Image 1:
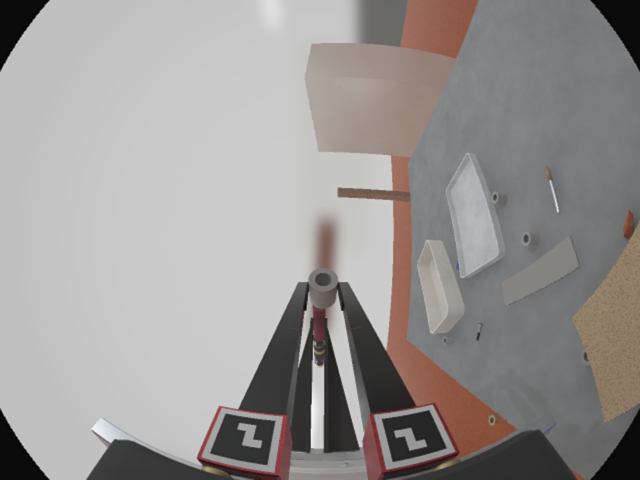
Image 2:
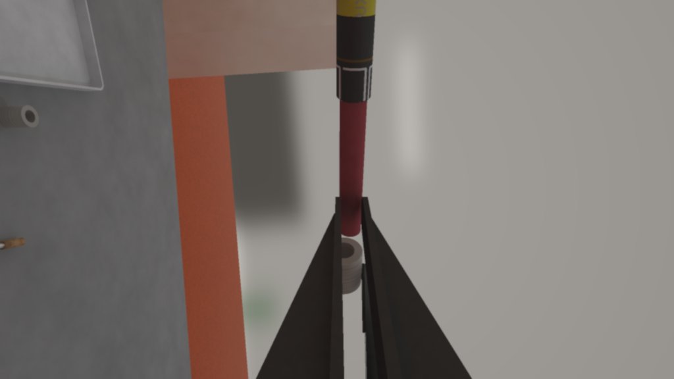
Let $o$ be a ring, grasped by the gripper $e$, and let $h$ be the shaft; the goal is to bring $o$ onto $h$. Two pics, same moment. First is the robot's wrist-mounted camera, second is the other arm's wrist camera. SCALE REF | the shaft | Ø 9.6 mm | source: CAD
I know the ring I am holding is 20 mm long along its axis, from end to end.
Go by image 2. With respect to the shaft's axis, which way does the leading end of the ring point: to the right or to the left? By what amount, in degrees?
0.0°
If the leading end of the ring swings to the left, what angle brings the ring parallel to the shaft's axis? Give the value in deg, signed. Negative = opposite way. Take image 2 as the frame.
0.0
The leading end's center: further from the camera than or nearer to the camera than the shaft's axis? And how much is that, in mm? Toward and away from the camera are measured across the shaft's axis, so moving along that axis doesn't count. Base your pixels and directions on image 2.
0.9 mm nearer
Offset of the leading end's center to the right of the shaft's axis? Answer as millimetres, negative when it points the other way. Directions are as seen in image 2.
-2.7
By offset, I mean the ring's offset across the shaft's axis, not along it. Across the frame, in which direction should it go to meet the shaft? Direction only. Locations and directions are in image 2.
right
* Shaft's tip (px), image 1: (319, 305)
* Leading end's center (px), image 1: (322, 297)
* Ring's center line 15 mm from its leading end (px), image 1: (323, 284)
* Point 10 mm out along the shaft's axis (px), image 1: (318, 297)
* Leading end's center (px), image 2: (343, 250)
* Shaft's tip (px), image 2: (349, 229)
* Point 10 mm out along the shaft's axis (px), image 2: (349, 246)
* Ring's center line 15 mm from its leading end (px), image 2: (343, 272)
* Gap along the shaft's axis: 11.9 mm
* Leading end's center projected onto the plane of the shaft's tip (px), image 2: (343, 230)
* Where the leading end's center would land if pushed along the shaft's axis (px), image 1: (322, 306)
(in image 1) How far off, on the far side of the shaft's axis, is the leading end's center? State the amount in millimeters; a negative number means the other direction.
-0.8
